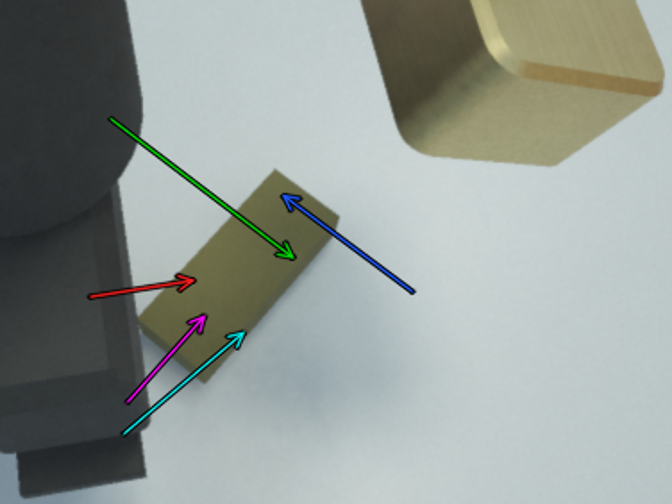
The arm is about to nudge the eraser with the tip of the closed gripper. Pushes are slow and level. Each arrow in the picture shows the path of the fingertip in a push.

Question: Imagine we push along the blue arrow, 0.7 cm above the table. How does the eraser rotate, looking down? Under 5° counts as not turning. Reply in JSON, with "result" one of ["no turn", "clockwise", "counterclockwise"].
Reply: {"result": "counterclockwise"}
